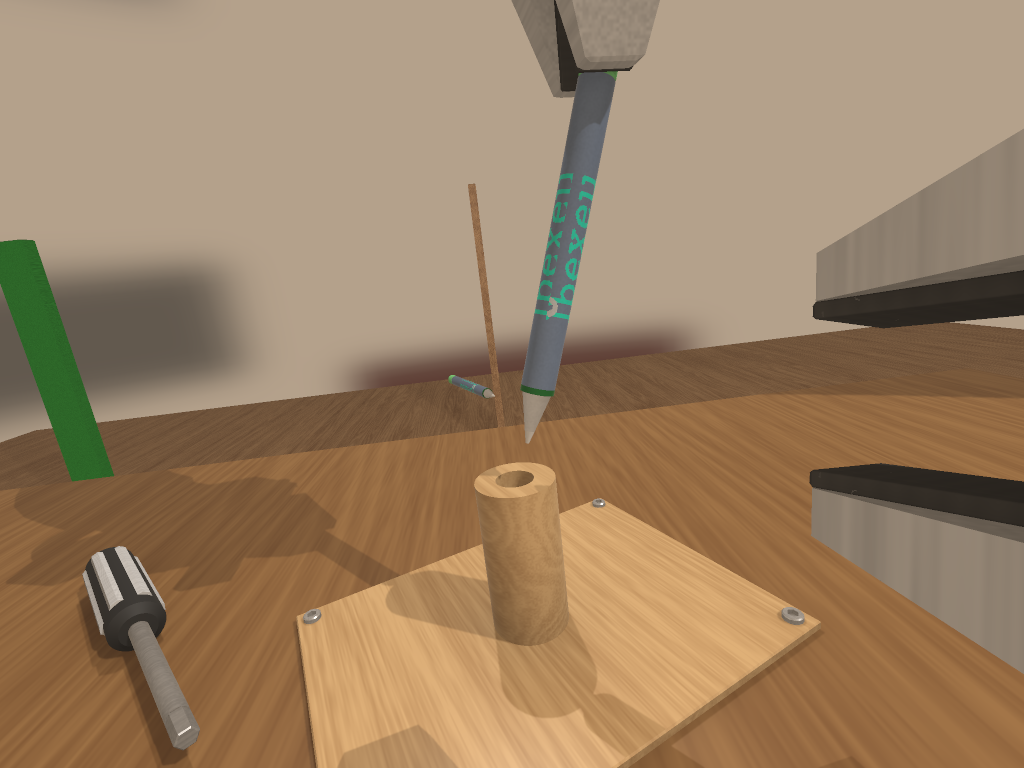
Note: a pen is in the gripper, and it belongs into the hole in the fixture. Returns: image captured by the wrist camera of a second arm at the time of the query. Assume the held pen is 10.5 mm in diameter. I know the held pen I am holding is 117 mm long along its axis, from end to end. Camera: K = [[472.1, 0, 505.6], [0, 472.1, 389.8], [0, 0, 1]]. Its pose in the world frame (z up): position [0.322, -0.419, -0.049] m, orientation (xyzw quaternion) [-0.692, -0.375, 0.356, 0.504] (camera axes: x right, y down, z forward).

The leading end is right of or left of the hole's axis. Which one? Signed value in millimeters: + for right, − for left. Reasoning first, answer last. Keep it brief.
Leading end at (527, 443), hole at (514, 478)
Gap along the axis ≈ 12.0 mm
Pushed straight in, it lands at (531, 478)
Its miss has a component of 16.4 px right
Scale that way ≈ 3.14 px/mm
Offset = 16.4 / 3.14 = 5.2 mm
Answer: 5.2
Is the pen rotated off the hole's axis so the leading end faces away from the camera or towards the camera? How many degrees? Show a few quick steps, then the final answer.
If it were straight, the pen would be seen about 70° from end-on
It's seen about 75° from end-on
Its top leans 75 - 70 = 5° away from the camera, so its leading end points towards the camera
Answer: Towards, 5°
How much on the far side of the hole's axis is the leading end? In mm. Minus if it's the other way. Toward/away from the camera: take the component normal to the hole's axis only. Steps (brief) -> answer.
Leading end at (527, 443), hole at (514, 478)
Gap along the axis ≈ 12.0 mm
Pushed straight in, it lands at (531, 478)
Its miss has a component of 1.4 px towards the camera
Scale that way ≈ 1.33 px/mm
Offset = 1.4 / 1.33 = 1.1 mm
Answer: -1.1
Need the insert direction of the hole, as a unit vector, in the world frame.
[0.00, 0.00, -1.00]
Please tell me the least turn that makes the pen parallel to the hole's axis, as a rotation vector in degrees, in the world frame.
[17, -3, 0]
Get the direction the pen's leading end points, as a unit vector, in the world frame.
[-0.06, -0.29, -0.95]
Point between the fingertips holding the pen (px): (595, 80)
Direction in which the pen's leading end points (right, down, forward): [-0.18, 0.97, 0.15]
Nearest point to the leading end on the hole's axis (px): (510, 443)
